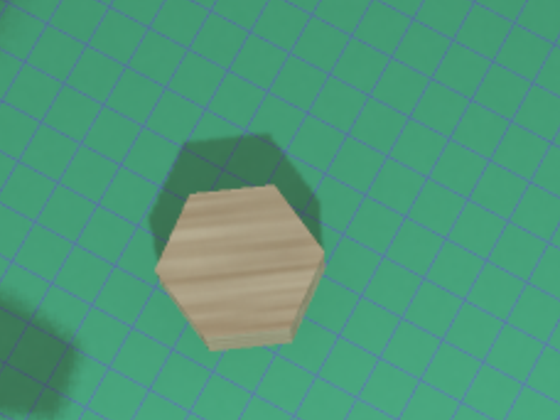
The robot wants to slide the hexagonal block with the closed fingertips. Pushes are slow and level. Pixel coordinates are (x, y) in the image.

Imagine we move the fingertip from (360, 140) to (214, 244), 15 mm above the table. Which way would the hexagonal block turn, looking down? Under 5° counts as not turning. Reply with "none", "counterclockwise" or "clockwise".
counterclockwise
